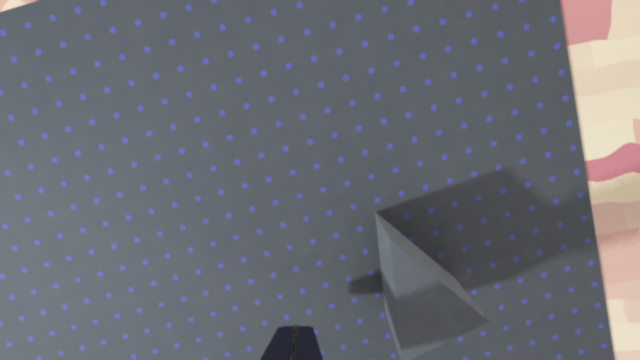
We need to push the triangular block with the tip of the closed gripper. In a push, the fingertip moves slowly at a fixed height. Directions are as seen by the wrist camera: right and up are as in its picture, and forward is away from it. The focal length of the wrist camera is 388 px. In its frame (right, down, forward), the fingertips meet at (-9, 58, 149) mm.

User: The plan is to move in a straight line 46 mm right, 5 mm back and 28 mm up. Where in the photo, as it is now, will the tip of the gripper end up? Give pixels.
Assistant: (418, 261)

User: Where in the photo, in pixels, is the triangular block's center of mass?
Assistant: (415, 286)

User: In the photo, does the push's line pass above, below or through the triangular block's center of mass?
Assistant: Above it

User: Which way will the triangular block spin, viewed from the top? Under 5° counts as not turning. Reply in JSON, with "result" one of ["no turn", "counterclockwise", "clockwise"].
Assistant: {"result": "clockwise"}

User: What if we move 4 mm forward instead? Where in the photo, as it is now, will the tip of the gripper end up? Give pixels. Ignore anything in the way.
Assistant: (296, 327)

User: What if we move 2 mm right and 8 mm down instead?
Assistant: (301, 352)
